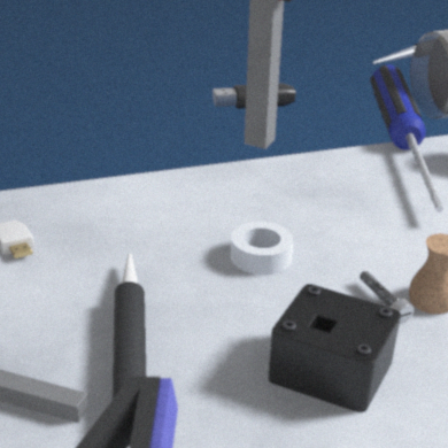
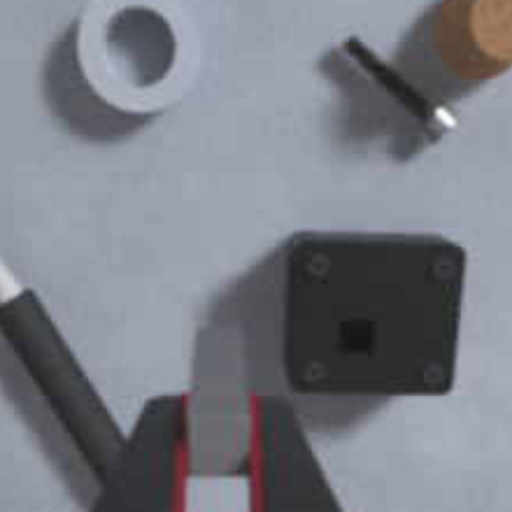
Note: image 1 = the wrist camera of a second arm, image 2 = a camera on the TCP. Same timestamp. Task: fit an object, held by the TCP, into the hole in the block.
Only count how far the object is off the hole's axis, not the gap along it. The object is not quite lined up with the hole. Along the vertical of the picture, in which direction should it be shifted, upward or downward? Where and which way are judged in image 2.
Downward
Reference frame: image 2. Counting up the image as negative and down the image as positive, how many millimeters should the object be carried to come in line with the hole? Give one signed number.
+9.4 mm
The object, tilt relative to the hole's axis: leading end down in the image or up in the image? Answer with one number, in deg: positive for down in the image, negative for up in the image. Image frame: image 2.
0
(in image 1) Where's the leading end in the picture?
[259, 142]
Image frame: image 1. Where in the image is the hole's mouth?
[323, 323]
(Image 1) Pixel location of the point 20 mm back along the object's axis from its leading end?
[262, 84]
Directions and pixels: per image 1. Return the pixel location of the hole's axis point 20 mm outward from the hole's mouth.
[328, 277]
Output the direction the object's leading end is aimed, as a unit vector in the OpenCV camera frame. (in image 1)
[-0.09, 0.75, 0.66]
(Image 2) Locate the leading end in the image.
[218, 348]
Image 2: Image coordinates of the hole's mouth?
[356, 337]
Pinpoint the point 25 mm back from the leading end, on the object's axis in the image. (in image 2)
[218, 380]
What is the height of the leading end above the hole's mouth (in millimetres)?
58.9
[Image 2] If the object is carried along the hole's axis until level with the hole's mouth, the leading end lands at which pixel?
[218, 297]
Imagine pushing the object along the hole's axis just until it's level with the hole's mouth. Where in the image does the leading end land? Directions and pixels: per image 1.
[251, 286]
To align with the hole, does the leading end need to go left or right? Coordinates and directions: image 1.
right
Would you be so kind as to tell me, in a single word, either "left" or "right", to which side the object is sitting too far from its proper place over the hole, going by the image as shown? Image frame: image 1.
left
